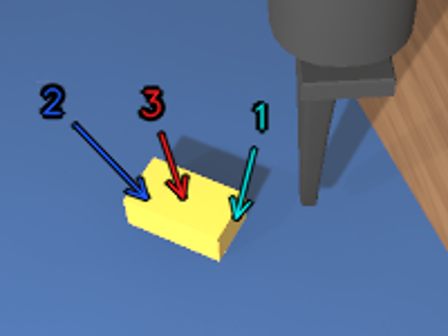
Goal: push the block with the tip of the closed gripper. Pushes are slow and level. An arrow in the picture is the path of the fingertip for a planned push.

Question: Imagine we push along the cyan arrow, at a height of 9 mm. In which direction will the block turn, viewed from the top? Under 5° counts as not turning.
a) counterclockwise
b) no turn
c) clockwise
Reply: c
